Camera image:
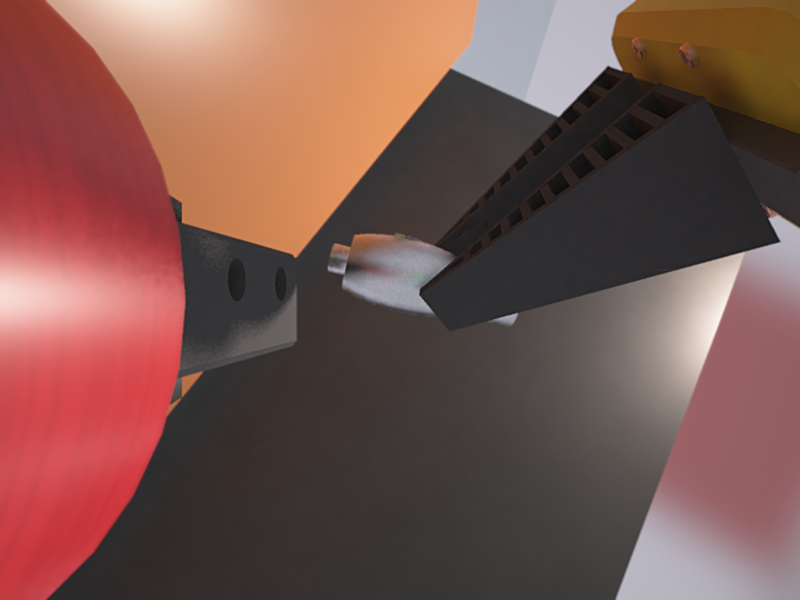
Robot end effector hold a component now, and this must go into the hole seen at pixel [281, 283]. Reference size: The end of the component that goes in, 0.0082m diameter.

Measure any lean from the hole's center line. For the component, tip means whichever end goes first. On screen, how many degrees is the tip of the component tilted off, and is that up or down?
14.1°, up

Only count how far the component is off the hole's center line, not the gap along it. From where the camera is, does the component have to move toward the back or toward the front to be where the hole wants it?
front

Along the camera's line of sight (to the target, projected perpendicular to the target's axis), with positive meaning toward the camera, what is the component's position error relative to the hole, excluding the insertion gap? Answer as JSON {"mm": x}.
{"mm": -21}

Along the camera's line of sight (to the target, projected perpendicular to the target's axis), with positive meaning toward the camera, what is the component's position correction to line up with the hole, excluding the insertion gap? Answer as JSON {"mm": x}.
{"mm": 21}

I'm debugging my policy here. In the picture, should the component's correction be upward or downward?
Downward

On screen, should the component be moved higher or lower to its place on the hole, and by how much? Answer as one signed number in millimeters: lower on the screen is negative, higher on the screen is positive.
-7 mm

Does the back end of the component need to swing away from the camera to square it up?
No
